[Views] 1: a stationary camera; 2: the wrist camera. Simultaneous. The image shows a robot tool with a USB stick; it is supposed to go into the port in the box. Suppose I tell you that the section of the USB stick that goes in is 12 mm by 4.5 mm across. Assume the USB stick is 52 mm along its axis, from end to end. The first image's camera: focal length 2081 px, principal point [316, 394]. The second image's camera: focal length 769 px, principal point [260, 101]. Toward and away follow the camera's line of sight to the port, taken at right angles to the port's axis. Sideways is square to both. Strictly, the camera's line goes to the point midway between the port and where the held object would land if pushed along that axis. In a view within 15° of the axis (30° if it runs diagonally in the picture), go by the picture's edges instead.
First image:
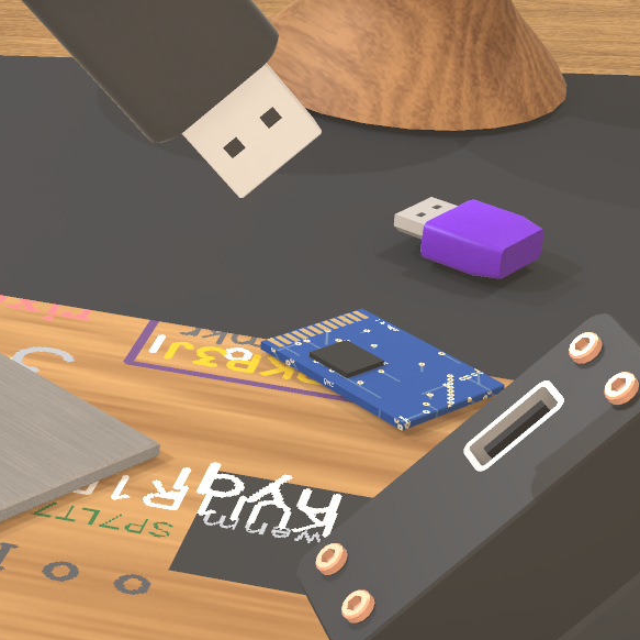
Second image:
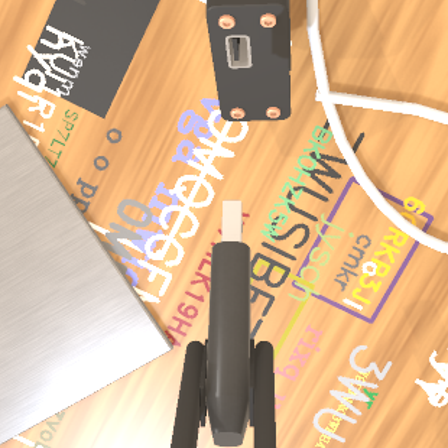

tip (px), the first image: [277, 159]
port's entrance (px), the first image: [513, 426]
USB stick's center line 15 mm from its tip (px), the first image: [197, 67]
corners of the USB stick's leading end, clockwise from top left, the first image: [232, 184], [313, 117], [323, 133], [241, 200]
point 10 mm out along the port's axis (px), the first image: [471, 377]
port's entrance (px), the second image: [238, 52]
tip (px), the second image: [232, 211]
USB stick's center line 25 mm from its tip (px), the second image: [230, 311]
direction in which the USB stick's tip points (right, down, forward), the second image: [0.00, -0.81, 0.59]
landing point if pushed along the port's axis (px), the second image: [236, 52]
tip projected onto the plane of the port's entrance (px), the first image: [509, 424]
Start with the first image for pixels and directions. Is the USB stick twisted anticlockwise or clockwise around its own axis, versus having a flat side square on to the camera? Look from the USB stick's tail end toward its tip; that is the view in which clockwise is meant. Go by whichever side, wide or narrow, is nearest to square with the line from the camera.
clockwise
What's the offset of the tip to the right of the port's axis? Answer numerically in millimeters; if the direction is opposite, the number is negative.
-0.2
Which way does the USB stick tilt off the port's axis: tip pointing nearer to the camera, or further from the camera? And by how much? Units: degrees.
0.0 degrees
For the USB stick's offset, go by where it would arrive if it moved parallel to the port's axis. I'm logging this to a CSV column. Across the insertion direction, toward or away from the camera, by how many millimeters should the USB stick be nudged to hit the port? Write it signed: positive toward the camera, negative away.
0.6
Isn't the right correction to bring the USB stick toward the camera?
Yes
